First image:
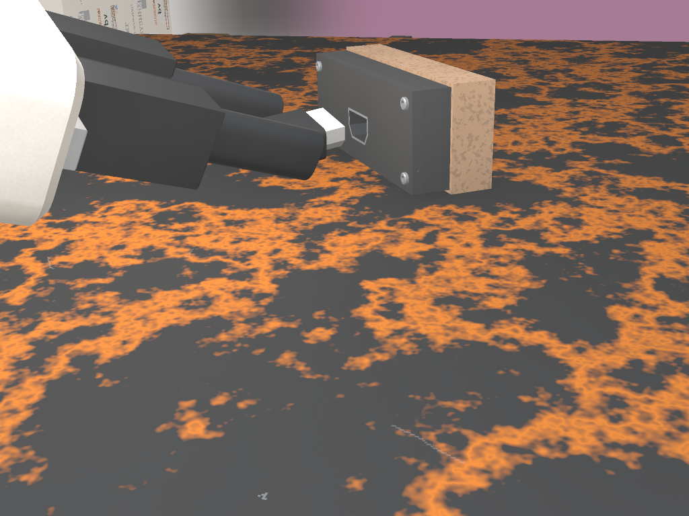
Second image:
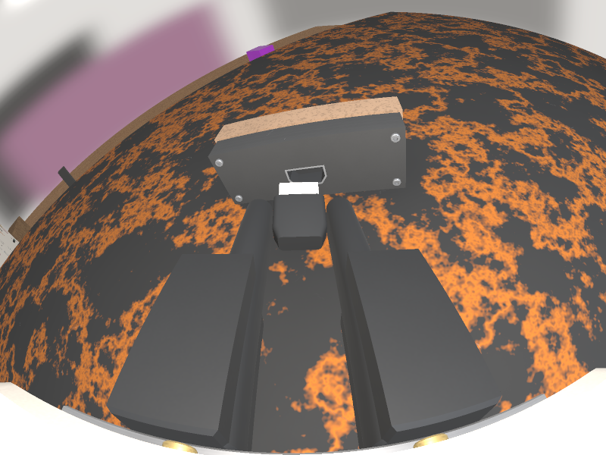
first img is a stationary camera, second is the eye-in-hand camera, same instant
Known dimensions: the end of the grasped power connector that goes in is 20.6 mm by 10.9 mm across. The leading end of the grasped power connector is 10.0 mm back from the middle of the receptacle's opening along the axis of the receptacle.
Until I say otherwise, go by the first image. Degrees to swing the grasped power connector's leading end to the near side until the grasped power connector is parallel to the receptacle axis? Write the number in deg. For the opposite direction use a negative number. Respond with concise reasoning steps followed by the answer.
If it were straight, the grasped power connector would be seen about 71° from end-on
It's seen about 66° from end-on
Its rear end leans 71 - 66 = 5° to the near side, so its leading end points to the far side
=> 5
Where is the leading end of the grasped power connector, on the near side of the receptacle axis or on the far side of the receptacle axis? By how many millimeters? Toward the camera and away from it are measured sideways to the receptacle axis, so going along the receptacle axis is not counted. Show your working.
The first image: leading end at (334, 127), receptacle at (358, 126)
The second image: leading end at (298, 188), receptacle at (306, 176)
Let g be the gap along the axis, d the offset away from the first image's camera, and s the offset downward in the first image
s ≈ -0.7 mm
In the first image it looks 10.5 mm out along the axis: 0.93 g + 0.36 d = 10.5
In the second image it looks -3.2 mm across the axis (right is positive): -0.82 d + 0.57 s = -3.2
Solving: g = 10.0 mm, d = 3.4 mm
=> Far side, 3.4 mm
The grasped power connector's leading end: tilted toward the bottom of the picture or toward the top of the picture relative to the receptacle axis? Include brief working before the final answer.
Leading end at (334, 127)
10 mm back along its center line: (314, 133)
If it were straight, that would be at (312, 130)
The difference has a component of 2.8 px toward the bottom of the picture
At about 2.3 px/mm, that's 2.8 / 2.3 = 1.2 mm
Its rear end leans asin(1.2 / 10) = 7° that way, so its leading end points toward the top of the picture
=> Up
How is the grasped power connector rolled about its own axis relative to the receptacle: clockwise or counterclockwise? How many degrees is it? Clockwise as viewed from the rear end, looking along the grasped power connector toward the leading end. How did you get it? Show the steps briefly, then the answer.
Across its leading end, its midline runs from (334, 116) to (334, 138)
Matched to the receptacle, that would run from (332, 115) to (335, 139)
So it's rolled about 14° clockwise
=> Clockwise, 14 deg
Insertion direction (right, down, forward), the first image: [0.93, -0.16, 0.32]
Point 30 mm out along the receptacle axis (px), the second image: (300, 215)
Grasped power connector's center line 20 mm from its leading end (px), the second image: (299, 217)
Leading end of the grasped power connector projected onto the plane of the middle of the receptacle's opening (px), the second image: (300, 177)
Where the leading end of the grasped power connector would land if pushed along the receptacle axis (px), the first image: (355, 125)
